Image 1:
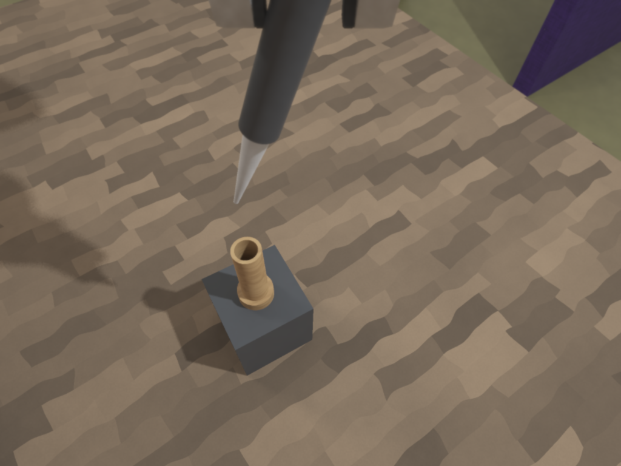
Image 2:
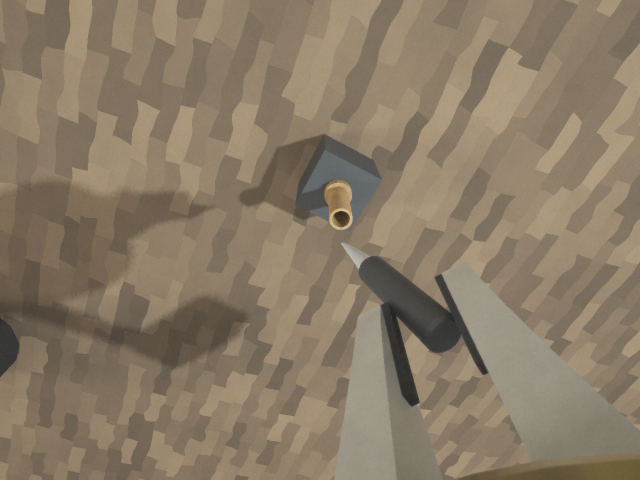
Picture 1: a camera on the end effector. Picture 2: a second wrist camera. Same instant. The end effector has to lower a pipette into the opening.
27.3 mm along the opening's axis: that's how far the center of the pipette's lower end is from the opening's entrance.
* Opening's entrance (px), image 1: (246, 250)
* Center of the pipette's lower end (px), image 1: (236, 201)
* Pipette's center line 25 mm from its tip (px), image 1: (253, 146)
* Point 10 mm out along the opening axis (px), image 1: (242, 235)
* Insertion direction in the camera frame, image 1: [-0.01, 0.54, 0.84]
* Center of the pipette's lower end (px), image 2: (343, 243)
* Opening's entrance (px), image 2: (341, 219)
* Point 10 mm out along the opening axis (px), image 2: (342, 228)
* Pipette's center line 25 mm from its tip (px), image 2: (365, 263)
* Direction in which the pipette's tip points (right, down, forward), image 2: [-0.27, -0.28, 0.92]
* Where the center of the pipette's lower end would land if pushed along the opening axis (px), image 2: (340, 217)
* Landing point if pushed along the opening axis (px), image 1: (246, 247)
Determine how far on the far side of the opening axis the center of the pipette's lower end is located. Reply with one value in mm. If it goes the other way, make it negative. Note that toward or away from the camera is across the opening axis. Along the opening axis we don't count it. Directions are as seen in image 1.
1
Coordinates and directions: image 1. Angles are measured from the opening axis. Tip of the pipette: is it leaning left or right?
Left.
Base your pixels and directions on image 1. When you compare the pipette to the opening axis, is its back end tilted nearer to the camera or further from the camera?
Nearer
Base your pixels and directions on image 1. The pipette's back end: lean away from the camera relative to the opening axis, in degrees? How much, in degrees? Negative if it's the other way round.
-6
